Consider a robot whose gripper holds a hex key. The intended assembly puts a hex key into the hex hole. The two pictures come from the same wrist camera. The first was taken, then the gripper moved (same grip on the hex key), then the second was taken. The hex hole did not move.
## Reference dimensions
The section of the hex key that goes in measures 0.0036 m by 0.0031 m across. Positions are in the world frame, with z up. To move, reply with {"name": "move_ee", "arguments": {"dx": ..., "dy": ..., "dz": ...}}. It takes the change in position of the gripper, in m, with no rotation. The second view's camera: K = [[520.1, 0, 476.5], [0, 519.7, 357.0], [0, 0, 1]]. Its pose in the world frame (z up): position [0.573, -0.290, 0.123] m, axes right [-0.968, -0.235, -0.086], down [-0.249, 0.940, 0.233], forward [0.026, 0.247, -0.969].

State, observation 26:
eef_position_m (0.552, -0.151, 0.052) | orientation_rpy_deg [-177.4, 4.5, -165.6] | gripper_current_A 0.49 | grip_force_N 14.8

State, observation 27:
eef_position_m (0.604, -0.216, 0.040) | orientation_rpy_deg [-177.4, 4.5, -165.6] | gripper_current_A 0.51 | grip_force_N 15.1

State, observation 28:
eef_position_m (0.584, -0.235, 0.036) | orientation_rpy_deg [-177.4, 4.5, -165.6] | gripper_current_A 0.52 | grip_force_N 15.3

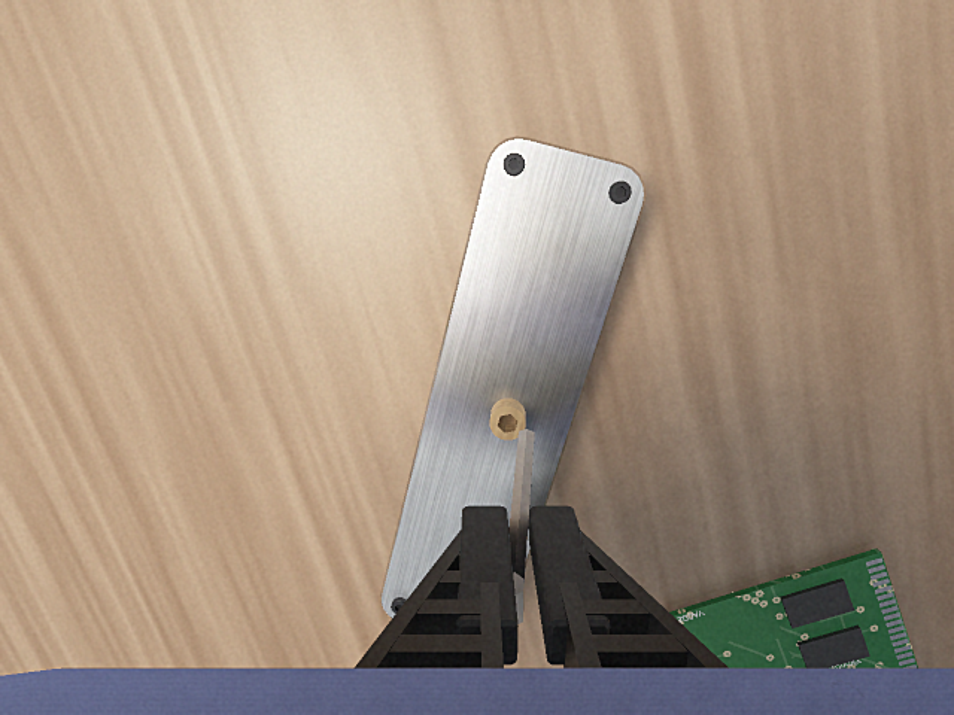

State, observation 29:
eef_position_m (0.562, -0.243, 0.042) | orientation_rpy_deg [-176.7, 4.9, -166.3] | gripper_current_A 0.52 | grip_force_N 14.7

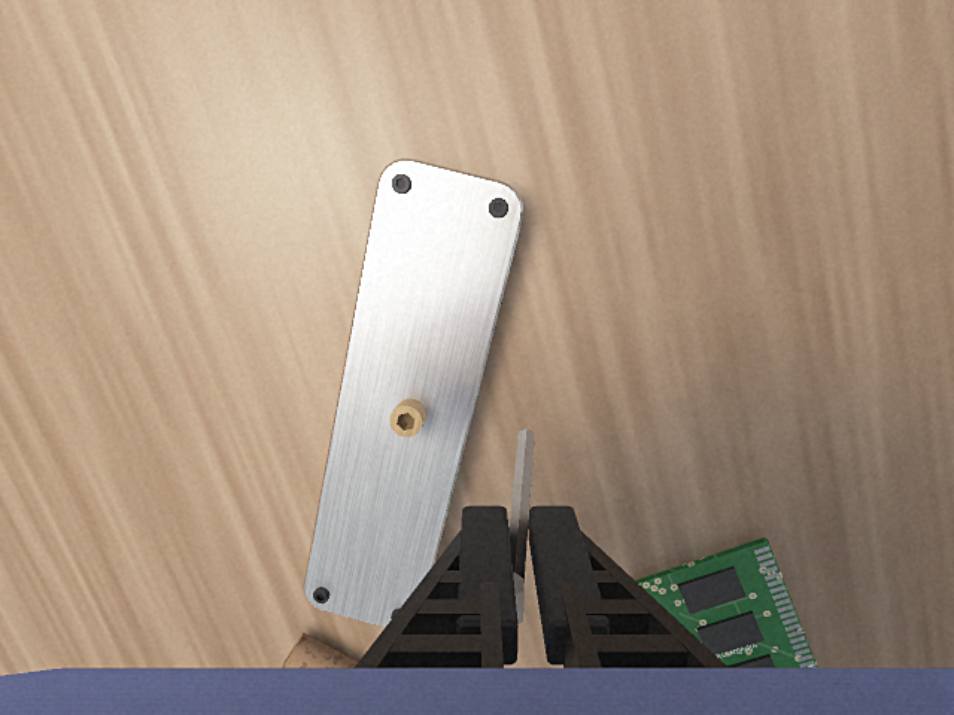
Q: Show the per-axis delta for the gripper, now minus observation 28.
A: (-0.022, -0.008, 0.006)
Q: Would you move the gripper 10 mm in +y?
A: {"name": "move_ee", "arguments": {"dx": 0.000, "dy": 0.010, "dz": 0.000}}
